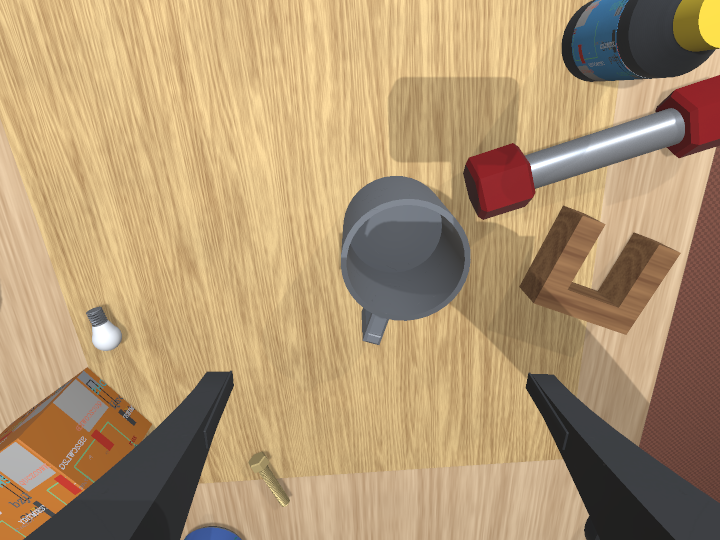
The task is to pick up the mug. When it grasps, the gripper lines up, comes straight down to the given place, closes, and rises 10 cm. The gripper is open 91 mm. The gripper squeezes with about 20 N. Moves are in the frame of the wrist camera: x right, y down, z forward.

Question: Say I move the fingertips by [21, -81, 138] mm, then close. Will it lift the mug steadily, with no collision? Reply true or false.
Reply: false

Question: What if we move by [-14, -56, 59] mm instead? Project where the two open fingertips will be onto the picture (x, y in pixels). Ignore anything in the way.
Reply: [239, 217] and [445, 220]

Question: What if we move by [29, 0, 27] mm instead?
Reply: [333, 360] and [578, 362]

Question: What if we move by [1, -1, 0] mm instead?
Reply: [236, 374] and [529, 377]

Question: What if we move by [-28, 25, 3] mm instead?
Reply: [145, 455] and [434, 456]

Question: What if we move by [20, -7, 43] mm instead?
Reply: [313, 335] and [535, 337]

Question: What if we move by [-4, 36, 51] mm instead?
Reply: [257, 433] and [471, 434]

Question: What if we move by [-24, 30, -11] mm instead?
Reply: [139, 493] and [459, 494]

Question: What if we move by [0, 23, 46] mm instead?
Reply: [265, 405] and [485, 406]
